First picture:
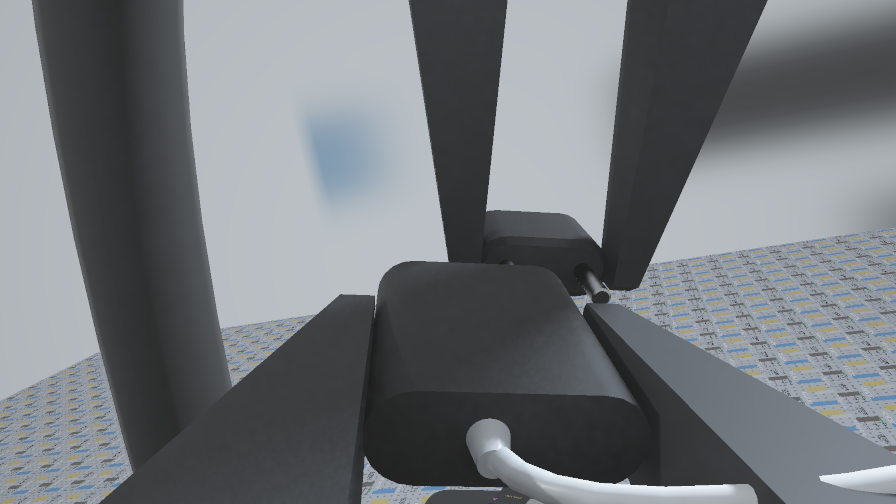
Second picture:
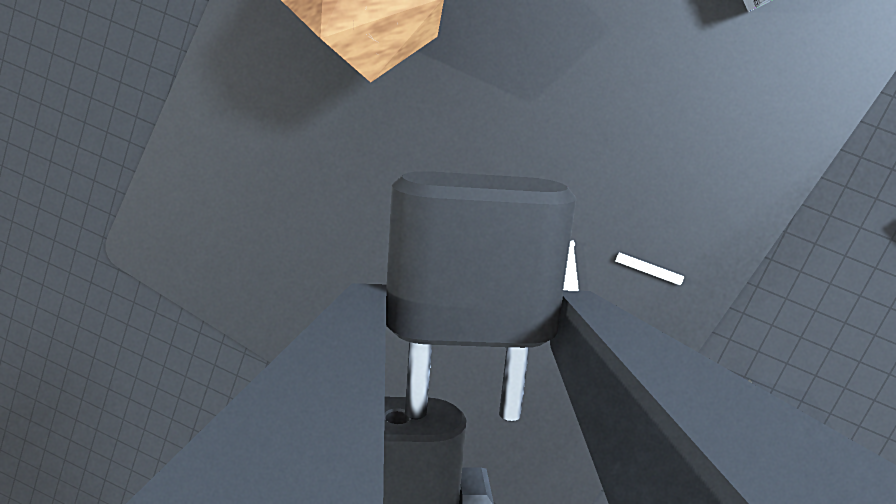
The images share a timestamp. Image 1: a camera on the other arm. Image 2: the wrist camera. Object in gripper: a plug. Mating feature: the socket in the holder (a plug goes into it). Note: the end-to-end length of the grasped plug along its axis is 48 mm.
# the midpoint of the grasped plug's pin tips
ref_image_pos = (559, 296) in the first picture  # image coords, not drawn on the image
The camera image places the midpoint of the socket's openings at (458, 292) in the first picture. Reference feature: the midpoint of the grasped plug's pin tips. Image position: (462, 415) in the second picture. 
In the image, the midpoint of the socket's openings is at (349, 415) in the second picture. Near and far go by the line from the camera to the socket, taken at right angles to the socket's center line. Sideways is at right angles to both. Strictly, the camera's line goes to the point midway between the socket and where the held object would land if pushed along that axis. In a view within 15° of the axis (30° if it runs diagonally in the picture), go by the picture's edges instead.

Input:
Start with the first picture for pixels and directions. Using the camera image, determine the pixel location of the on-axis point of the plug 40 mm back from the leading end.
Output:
(529, 243)
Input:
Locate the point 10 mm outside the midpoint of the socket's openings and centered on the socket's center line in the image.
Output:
(455, 276)
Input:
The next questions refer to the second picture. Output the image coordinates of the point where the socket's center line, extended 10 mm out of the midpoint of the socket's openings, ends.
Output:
(350, 370)
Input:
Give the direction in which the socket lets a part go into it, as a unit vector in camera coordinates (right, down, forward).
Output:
[-0.07, 0.94, 0.32]
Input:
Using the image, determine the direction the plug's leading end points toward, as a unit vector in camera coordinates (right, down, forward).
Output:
[-0.08, 0.95, 0.31]
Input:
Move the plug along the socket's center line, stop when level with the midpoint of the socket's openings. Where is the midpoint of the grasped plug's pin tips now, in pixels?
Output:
(462, 416)
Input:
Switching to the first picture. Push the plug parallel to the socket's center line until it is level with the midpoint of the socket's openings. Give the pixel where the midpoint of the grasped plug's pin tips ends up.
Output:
(560, 296)
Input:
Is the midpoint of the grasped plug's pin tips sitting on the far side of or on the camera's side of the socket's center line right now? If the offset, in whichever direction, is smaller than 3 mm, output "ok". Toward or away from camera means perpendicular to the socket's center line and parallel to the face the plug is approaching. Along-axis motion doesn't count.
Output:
Far side
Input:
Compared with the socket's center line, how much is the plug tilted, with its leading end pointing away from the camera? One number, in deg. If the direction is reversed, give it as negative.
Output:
-1
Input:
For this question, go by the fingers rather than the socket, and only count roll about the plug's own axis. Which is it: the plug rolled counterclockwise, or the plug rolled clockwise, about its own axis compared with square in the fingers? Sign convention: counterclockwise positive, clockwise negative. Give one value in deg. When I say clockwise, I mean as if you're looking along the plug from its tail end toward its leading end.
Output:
0
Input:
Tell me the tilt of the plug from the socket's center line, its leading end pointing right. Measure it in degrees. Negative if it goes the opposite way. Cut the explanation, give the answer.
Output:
0
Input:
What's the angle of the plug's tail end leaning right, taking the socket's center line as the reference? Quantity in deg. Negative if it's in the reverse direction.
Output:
0
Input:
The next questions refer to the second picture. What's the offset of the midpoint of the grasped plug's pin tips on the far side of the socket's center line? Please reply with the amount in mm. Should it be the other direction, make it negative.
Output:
1.2
